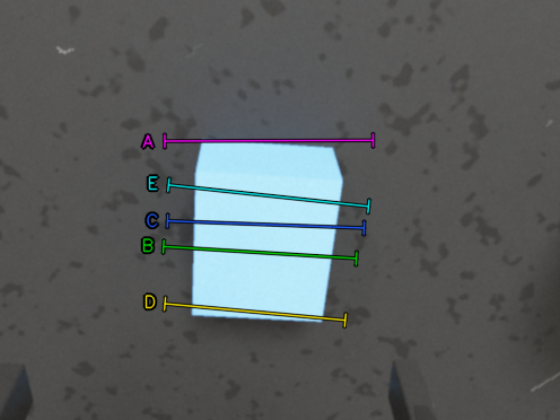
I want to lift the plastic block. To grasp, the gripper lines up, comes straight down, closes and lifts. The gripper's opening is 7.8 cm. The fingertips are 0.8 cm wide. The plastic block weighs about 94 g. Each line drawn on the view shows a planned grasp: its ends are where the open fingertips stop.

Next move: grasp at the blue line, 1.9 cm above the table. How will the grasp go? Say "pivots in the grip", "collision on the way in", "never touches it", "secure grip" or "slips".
secure grip
